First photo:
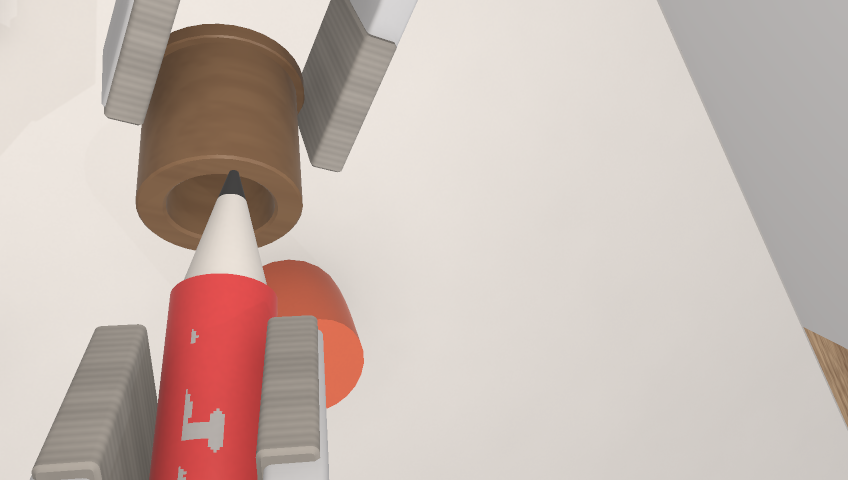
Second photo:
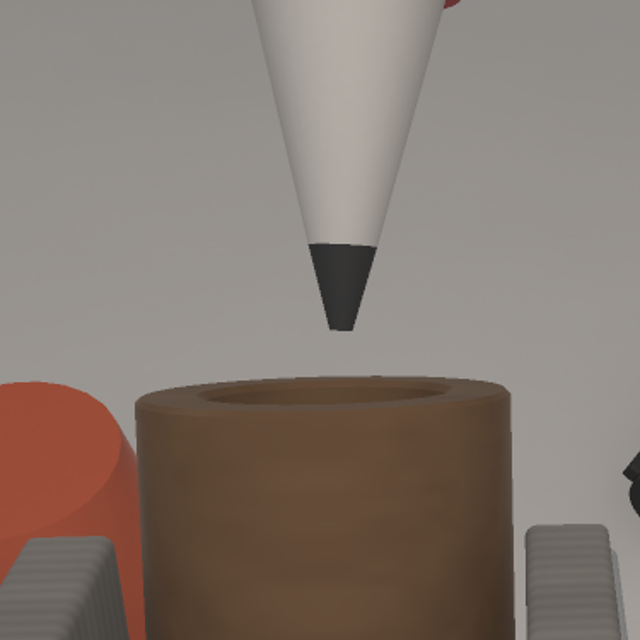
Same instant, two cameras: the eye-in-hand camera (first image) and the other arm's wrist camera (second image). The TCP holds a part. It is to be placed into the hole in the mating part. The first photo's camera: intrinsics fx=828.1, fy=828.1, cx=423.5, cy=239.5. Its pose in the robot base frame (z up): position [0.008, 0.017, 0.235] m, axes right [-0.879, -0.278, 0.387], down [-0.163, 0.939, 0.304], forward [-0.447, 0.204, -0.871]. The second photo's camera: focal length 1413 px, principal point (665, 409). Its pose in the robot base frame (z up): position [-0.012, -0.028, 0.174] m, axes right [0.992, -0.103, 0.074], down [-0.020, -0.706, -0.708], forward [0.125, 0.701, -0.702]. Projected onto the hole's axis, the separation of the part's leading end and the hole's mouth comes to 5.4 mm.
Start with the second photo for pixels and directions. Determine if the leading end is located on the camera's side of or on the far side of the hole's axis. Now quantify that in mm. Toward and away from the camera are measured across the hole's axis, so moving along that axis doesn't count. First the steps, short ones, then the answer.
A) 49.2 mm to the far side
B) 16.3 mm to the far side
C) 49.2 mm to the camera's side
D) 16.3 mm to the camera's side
The second photo: leading end at (341, 330), hole at (327, 391)
The first photo: leading end at (233, 172), hole at (221, 209)
Let g be the gap along the axis, d the offset away from the second photo's camera, and s the offset to the right in the second photo
s ≈ 1.0 mm
In the second photo it looks 3.8 mm out along the axis: 1.0 g + 0.09 d = 3.8
In the first photo it looks -5.5 mm out along the axis: 0.8 g + 0.59 d - 0.1 s = -5.5
Solving: g = 5.3 mm, d = -16.3 mm
=> D
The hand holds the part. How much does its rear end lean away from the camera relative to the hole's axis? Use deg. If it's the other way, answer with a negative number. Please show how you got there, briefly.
Leading end at (341, 330)
10 mm back along its center line: (344, 172)
If it were straight, that would be at (336, 171)
The difference has a component of 0.5 px away from the camera
At about 0.89 px/mm, that's 0.5 / 0.89 = 0.6 mm
Its rear end leans asin(0.6 / 10) = 3° that way, so its leading end points towards the camera
=> +3
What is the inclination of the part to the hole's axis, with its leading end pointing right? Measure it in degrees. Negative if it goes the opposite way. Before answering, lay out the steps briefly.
Leading end at (341, 330)
10 mm back along its center line: (344, 172)
If it were straight, that would be at (336, 171)
The difference has a component of 8.3 px right
At about 16.27 px/mm, that's 8.3 / 16.27 = 0.5 mm
Its rear end leans asin(0.5 / 10) = 3° that way, so its leading end points left
=> -3
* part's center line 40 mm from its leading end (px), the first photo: (214, 431)
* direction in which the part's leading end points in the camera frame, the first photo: [-0.06, -0.84, 0.53]
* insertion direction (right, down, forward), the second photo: [0.01, 0.99, 0.11]
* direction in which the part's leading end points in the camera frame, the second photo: [-0.03, 1.00, 0.05]
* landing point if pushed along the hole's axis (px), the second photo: (343, 415)
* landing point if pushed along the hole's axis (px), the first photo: (233, 145)
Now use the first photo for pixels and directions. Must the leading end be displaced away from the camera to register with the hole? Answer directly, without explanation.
yes
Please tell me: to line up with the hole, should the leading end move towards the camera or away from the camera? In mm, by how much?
away, 16.5 mm
